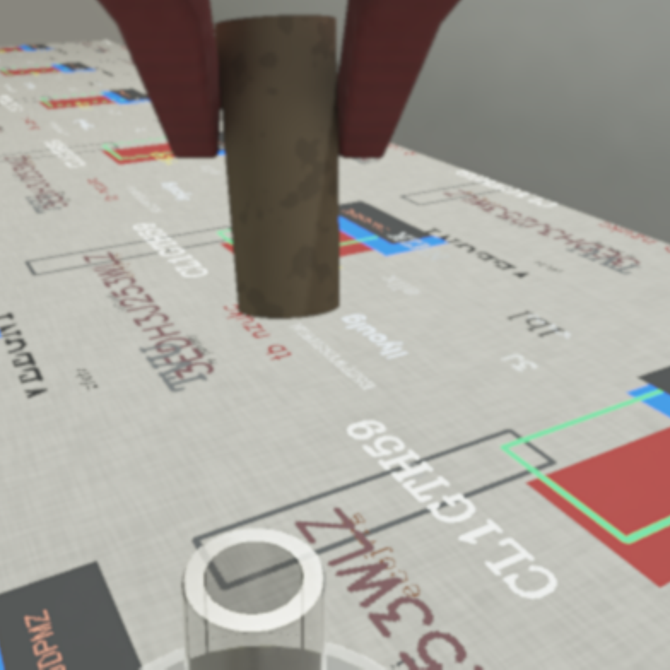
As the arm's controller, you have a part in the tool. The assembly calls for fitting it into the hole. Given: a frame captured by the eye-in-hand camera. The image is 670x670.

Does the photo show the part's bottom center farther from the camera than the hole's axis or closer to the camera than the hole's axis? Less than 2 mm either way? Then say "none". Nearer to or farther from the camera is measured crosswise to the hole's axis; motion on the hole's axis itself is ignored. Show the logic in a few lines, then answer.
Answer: Bottom at (289, 306), hole at (253, 575)
Gap along the axis ≈ 41.3 mm
Pushed straight in, it lands at (290, 590)
Its miss has a component of 15.0 px closer to the camera
Scale that way ≈ 5.48 px/mm
Offset = 15.0 / 5.48 = 2.7 mm
Answer: Closer
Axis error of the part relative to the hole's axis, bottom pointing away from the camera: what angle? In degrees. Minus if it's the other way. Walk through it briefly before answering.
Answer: If it were straight, the part would be seen about 65° from end-on
It's seen about 76° from end-on
Its back end leans 76 - 65 = 11° farther from the camera, so its bottom points closer to the camera
Answer: -11
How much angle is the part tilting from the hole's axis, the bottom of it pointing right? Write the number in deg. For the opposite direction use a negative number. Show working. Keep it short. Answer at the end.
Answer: Bottom at (289, 306)
30 mm back along its center line: (276, 56)
If it were straight, that would be at (287, 57)
The difference has a component of 9.7 px left
At about 8.73 px/mm, that's 9.7 / 8.73 = 1.1 mm
Its back end leans asin(1.1 / 30) = 2° that way, so its bottom points right
Answer: +2
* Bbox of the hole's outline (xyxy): [203, 540, 304, 615]
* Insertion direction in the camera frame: [0.01, 0.96, 0.27]
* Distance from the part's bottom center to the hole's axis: 5.7 mm
